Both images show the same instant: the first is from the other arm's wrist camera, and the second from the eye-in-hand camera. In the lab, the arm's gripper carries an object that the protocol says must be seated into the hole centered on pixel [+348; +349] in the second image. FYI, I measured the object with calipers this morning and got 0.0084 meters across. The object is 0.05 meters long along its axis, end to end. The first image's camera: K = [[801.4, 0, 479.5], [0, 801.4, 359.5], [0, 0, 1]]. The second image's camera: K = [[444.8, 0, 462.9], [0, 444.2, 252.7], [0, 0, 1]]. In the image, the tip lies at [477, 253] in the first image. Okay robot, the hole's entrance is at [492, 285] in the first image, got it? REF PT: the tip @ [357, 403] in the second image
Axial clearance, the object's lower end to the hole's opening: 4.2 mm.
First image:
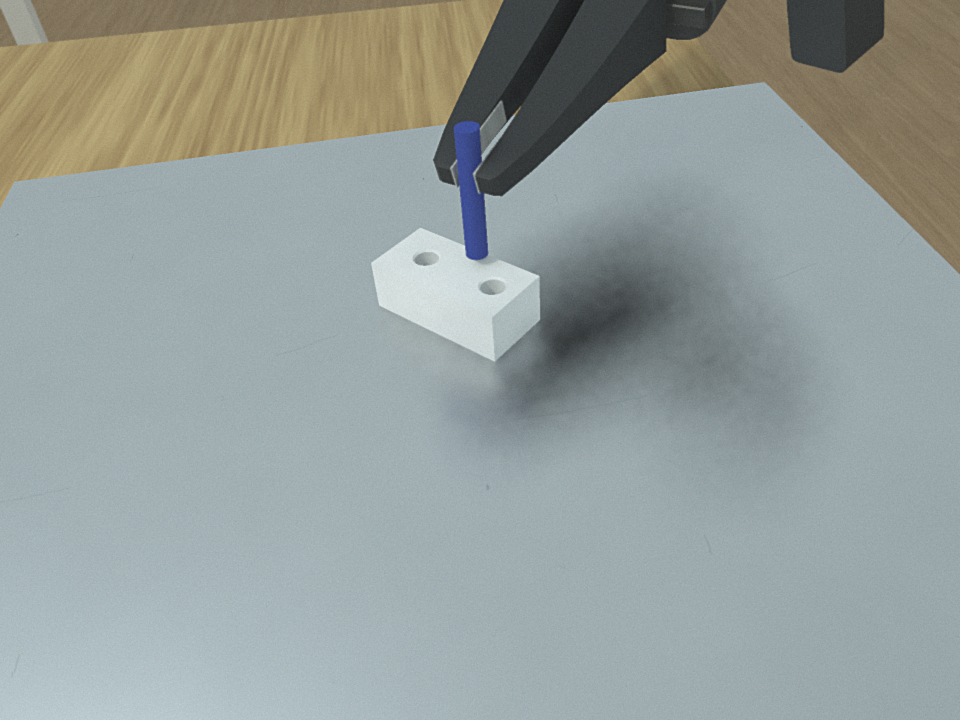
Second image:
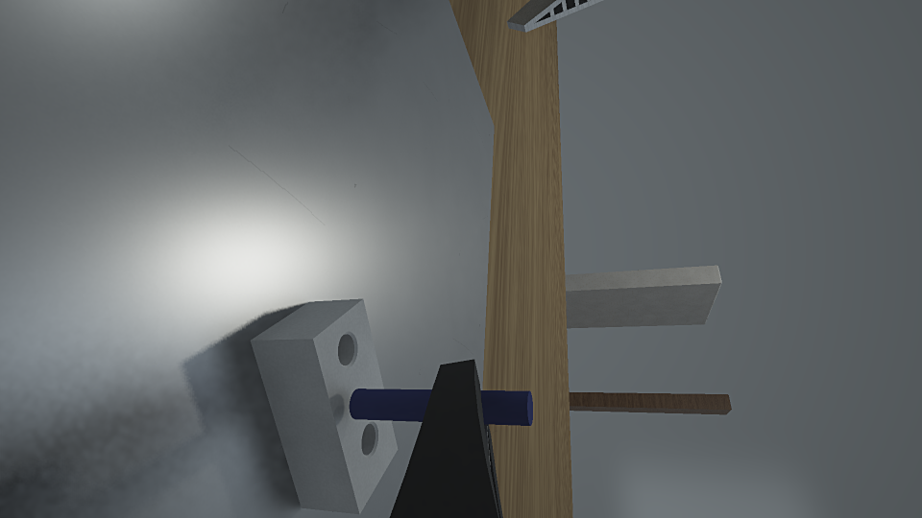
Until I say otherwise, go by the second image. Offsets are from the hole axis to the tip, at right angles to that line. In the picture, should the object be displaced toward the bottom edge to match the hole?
No
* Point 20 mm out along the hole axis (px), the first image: [489, 238]
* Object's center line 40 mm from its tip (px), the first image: [468, 154]
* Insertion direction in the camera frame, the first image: [0.06, 0.73, 0.68]
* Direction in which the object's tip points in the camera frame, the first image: [0.06, 0.73, 0.68]
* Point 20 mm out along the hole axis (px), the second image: [409, 348]
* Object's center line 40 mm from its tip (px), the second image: [493, 407]
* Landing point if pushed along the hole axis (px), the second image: [344, 403]
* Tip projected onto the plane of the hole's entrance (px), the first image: [477, 262]
